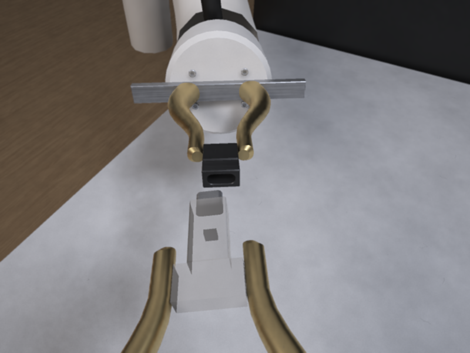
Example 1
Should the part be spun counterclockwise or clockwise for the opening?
Clockwise
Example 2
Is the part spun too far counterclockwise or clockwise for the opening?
Counterclockwise
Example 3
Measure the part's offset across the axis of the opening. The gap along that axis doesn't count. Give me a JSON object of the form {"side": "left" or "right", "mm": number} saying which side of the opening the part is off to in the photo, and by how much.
{"side": "left", "mm": 5}
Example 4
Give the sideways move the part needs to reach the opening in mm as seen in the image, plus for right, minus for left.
+5 mm
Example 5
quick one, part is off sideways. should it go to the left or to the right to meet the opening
to the right
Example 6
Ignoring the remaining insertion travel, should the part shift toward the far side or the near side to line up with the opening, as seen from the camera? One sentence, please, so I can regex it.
It should shift toward the near side.
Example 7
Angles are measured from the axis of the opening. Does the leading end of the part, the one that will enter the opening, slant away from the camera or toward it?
toward
